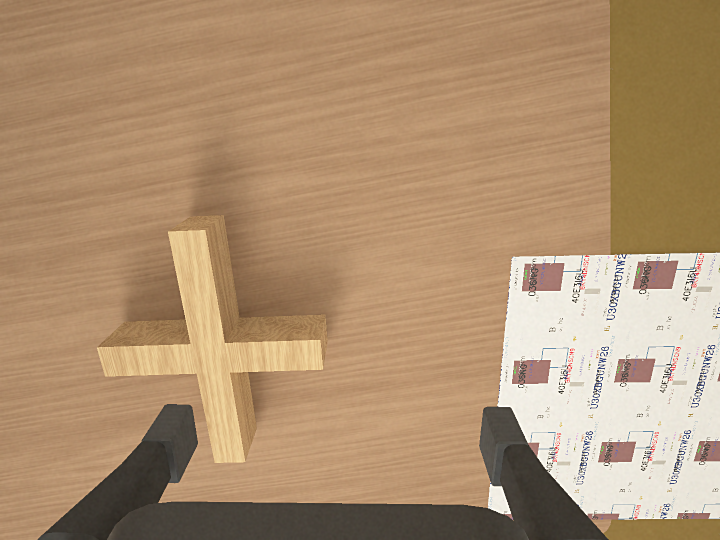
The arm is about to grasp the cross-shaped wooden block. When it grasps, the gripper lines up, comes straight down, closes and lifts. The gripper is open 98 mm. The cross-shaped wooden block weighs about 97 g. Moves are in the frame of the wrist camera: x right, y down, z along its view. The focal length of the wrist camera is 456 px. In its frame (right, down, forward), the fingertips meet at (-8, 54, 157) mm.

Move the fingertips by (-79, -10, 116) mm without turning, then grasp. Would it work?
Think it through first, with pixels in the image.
Open fingertips: (133, 343) and (296, 344)
Their height above the table: 19 mm
Way in: a finger hits the cross-shaped wooden block at (296, 367).
Answer: No.

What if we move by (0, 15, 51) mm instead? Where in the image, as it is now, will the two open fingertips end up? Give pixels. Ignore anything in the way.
(236, 420) and (450, 422)

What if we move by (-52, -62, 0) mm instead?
(46, 244) and (329, 245)

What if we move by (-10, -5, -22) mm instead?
(134, 434) and (465, 437)

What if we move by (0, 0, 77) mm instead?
(249, 373) and (440, 375)
